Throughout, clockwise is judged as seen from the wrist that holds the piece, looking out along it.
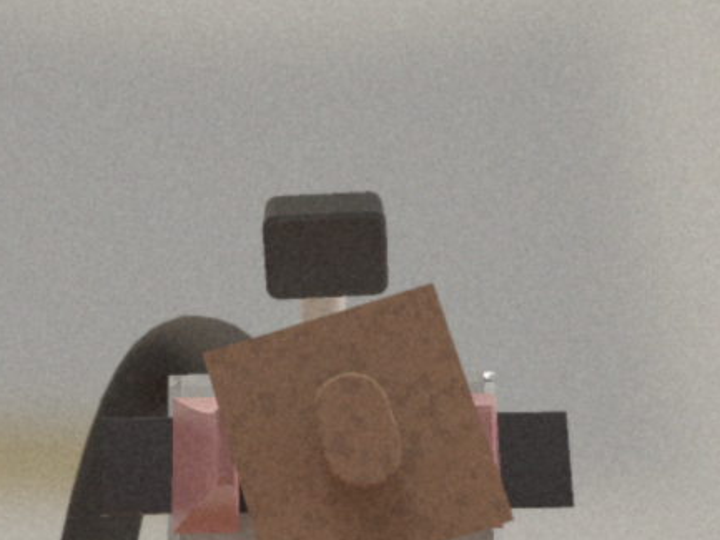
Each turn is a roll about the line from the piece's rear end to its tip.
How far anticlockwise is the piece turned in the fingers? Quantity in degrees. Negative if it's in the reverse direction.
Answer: -16.1
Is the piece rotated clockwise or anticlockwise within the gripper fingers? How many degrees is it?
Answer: 16.1° clockwise
